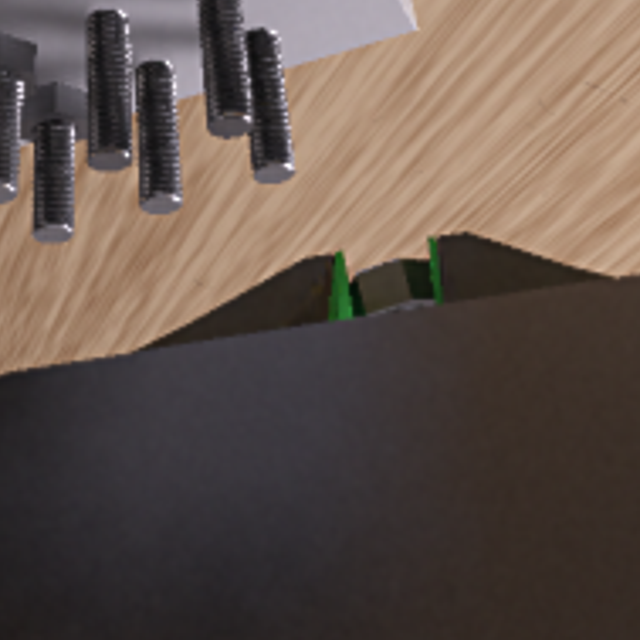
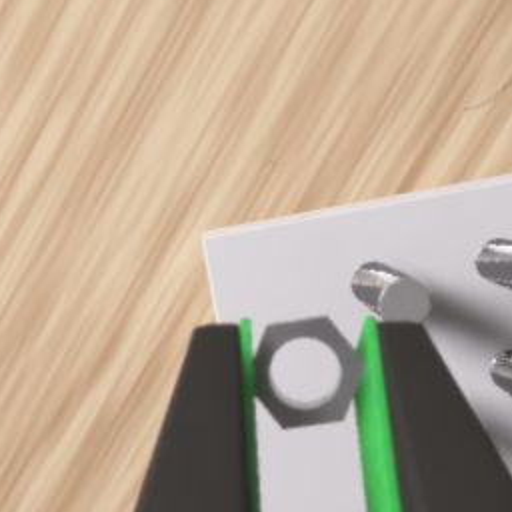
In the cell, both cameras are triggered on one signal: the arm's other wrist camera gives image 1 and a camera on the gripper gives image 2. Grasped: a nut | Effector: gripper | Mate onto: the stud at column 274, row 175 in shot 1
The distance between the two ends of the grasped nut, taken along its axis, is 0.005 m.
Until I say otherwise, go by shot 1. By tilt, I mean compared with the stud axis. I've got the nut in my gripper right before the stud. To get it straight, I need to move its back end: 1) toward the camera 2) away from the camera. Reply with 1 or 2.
1
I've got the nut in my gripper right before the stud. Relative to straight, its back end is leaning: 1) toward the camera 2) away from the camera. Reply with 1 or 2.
2
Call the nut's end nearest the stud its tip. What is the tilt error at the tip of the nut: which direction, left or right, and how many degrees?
Left, 7°
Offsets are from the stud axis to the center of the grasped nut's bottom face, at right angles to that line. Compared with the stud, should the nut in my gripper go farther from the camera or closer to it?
It should go farther from the camera.
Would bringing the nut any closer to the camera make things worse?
Yes
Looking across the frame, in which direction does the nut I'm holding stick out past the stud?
To the right.
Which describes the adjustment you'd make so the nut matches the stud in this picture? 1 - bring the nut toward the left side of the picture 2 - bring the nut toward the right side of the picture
1
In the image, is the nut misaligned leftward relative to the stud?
No
